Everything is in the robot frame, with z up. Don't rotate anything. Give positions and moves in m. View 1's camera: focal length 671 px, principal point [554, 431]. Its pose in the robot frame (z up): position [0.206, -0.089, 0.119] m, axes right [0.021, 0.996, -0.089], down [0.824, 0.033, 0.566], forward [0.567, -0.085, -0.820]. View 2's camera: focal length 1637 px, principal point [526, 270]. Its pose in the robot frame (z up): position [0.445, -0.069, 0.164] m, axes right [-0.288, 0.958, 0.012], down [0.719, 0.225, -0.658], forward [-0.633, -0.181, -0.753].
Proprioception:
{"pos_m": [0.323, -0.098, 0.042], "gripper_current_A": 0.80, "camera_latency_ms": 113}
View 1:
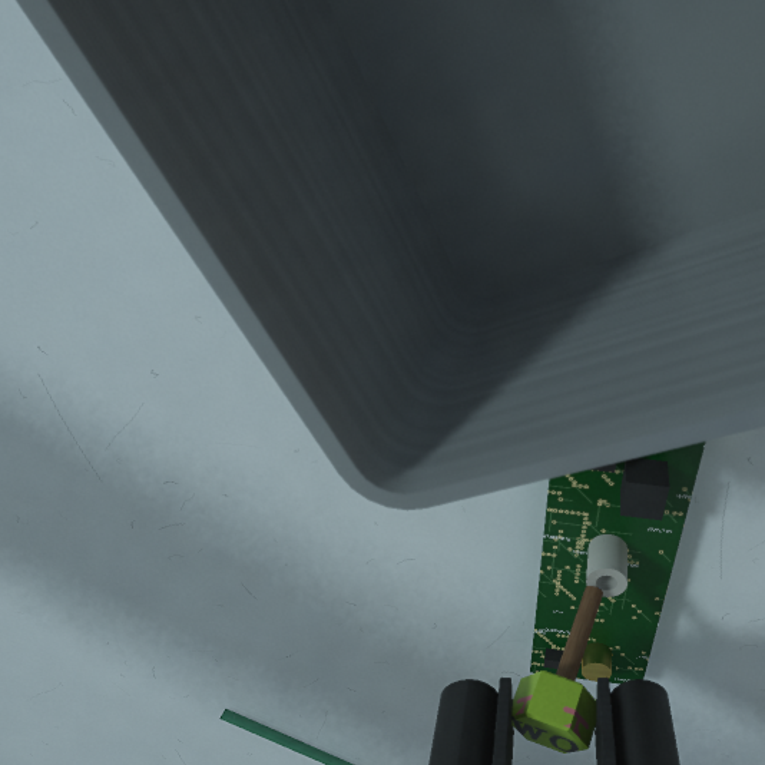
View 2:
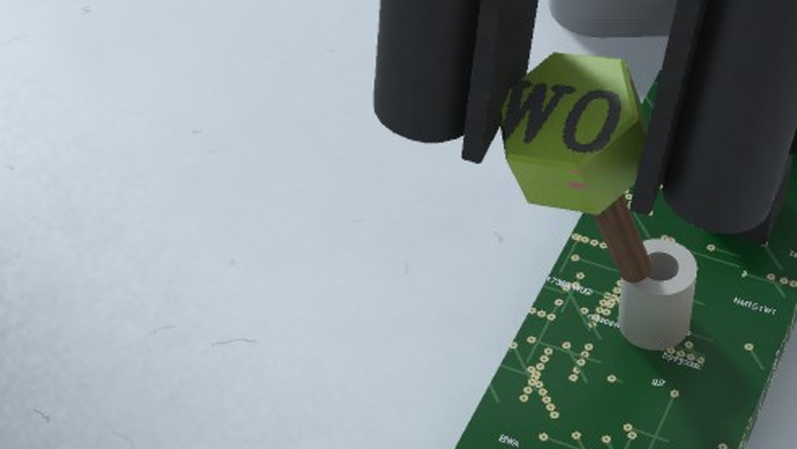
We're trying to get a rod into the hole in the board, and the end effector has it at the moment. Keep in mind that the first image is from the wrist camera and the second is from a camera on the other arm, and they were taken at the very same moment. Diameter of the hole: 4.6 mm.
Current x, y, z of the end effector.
[0.323, -0.098, 0.042]

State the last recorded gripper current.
0.80 A

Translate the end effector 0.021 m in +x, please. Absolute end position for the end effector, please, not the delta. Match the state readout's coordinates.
[0.344, -0.098, 0.042]

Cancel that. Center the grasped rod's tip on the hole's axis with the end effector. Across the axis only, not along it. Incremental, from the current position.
[-0.002, 0.003, 0.000]
